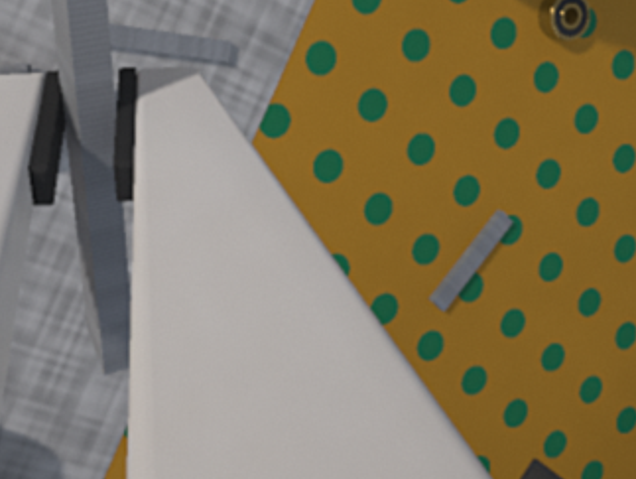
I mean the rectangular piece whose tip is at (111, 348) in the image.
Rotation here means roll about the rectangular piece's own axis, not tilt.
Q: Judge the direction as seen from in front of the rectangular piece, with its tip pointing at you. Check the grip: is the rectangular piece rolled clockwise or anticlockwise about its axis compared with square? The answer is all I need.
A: Clockwise
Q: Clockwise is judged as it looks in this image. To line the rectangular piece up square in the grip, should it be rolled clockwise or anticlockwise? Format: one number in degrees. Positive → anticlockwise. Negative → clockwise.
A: -18
